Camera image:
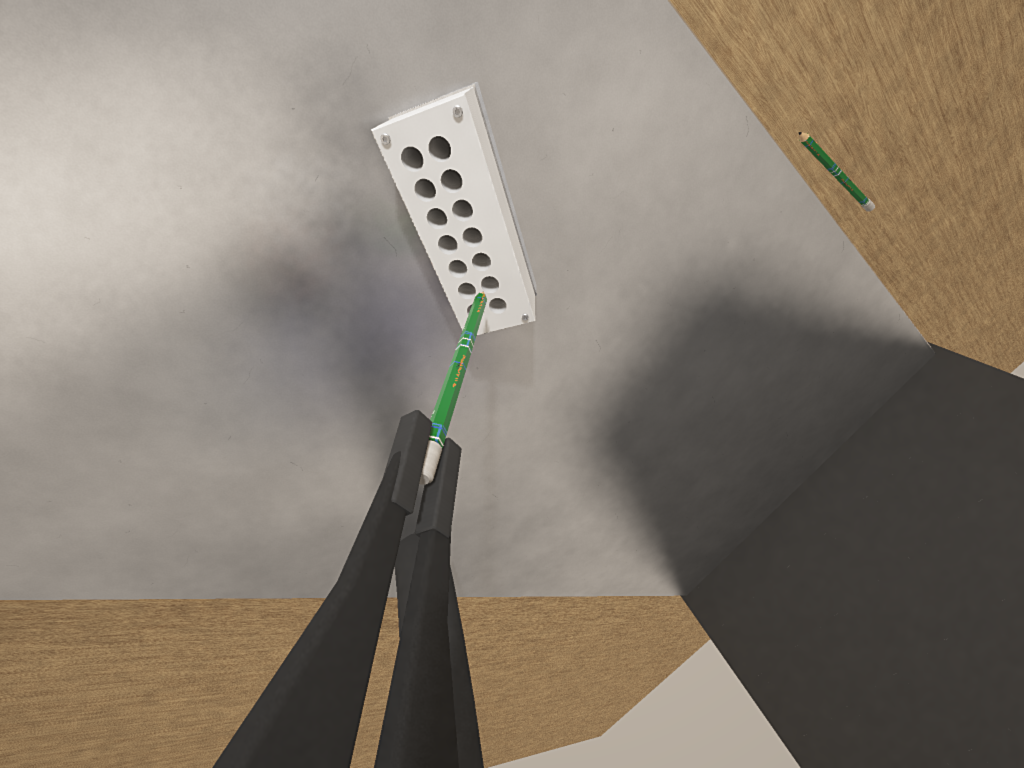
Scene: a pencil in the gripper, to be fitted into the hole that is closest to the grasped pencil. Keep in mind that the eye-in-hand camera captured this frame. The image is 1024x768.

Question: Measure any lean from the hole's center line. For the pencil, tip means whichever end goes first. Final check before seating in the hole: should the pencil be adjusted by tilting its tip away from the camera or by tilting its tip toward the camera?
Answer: It should be adjusted by tilting its tip 3° toward the camera.
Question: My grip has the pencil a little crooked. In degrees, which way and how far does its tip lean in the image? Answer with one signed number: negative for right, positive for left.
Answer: -3°
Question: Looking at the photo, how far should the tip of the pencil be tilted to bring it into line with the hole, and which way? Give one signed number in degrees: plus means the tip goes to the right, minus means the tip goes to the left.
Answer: -3°
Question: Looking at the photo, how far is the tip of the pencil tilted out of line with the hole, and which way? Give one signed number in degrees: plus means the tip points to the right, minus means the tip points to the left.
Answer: 3°
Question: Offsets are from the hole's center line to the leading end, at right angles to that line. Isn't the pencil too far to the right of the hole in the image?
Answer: No
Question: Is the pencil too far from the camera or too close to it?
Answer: Too close to the camera, by 1.2 mm.
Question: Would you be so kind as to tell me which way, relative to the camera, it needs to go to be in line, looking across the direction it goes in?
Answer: Away from the camera
